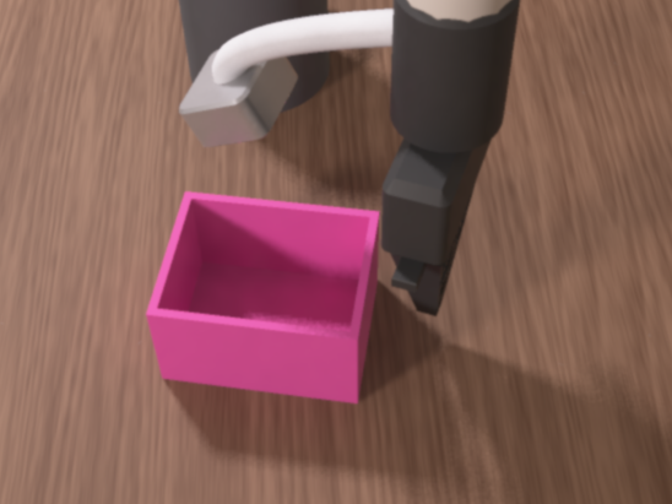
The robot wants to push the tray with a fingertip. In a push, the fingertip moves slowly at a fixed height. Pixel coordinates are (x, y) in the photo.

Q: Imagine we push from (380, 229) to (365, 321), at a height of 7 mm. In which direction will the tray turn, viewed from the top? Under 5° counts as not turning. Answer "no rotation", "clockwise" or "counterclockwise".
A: clockwise

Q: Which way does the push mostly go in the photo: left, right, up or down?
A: down
